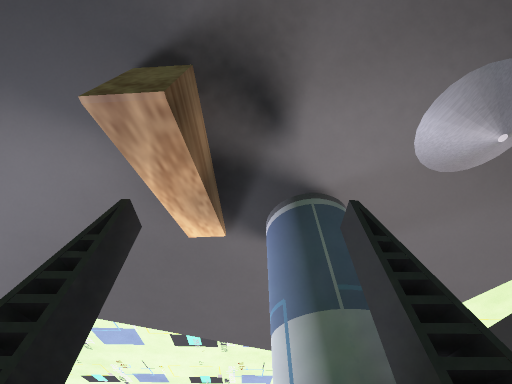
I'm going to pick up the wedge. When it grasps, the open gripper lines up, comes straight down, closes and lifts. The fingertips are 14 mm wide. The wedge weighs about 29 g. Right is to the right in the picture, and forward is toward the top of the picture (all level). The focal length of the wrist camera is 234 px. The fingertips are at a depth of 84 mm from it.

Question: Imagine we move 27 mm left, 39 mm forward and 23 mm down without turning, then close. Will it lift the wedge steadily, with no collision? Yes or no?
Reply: Yes
